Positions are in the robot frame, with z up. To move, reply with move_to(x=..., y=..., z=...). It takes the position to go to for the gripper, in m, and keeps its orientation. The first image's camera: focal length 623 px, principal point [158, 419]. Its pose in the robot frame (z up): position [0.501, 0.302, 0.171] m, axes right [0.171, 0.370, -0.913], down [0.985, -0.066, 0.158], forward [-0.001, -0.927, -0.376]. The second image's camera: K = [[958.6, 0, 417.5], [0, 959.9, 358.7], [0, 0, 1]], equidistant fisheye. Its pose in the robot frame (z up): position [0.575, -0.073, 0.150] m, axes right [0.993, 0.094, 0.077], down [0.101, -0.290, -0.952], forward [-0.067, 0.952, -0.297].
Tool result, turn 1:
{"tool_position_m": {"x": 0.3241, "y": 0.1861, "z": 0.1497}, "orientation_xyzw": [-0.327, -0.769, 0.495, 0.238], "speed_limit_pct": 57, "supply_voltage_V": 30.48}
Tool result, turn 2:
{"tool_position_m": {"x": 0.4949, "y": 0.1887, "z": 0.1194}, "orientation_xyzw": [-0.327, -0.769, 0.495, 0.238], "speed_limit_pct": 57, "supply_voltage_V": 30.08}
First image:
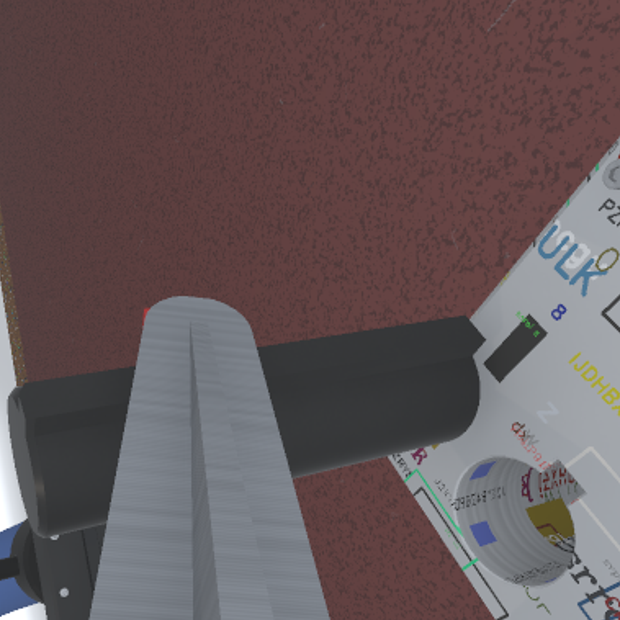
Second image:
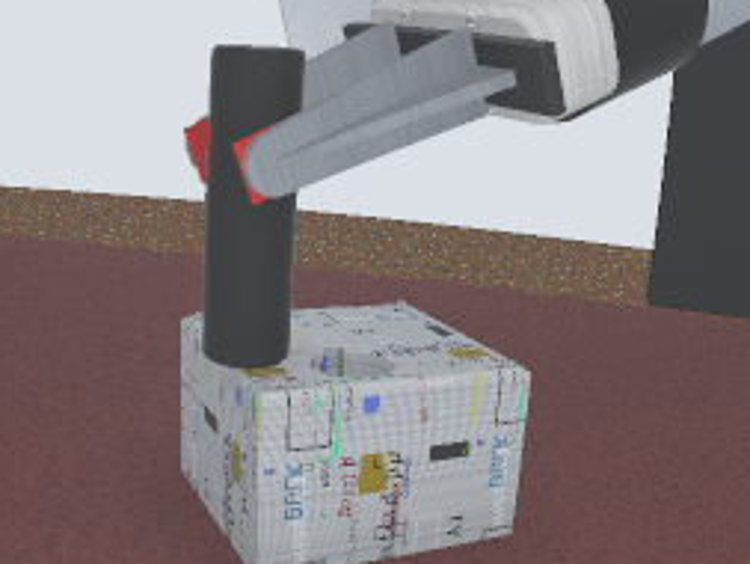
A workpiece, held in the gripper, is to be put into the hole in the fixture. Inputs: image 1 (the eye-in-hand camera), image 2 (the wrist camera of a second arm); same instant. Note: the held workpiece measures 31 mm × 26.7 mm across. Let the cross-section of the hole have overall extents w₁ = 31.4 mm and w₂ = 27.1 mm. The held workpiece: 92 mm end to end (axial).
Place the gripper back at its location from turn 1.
move_to(x=0.3241, y=0.1861, z=0.1497)
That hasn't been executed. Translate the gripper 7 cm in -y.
move_to(x=0.4949, y=0.1187, z=0.1194)
